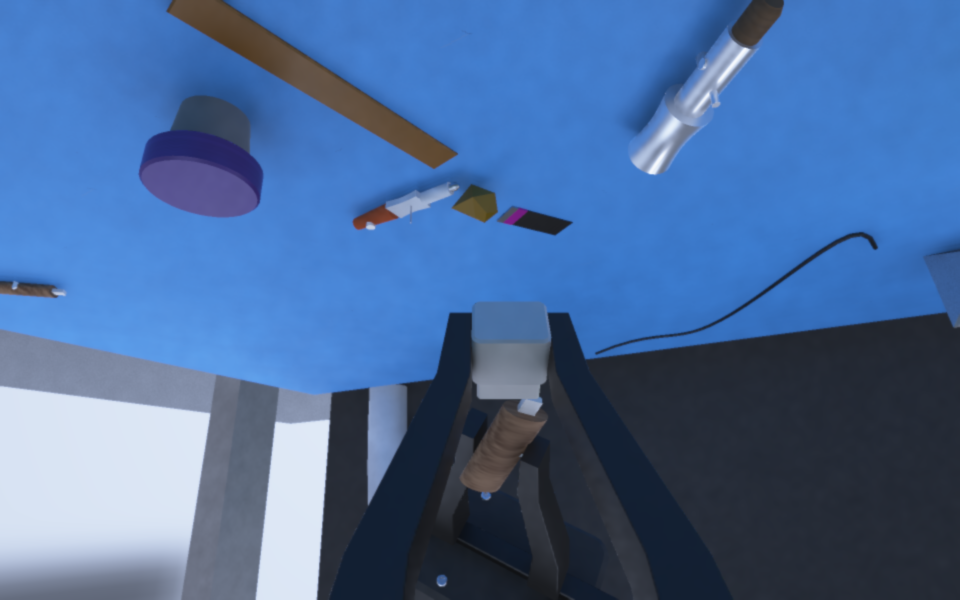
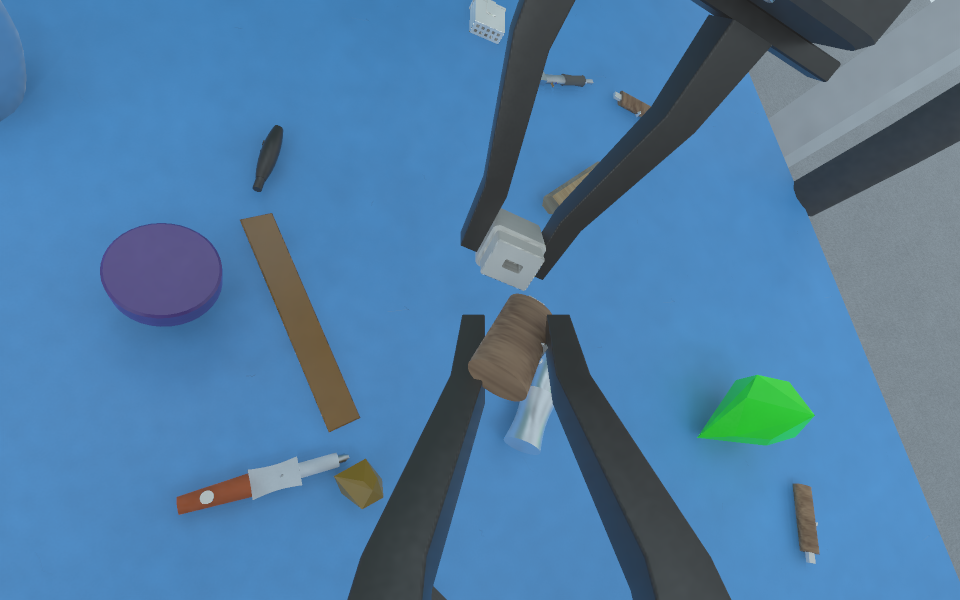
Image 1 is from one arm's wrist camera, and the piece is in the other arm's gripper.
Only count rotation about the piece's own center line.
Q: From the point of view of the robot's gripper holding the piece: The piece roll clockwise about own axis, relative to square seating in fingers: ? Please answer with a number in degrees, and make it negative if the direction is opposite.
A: +28

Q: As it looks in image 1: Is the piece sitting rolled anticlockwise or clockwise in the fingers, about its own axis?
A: anticlockwise

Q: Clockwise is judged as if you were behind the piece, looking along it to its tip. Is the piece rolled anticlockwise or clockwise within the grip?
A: clockwise
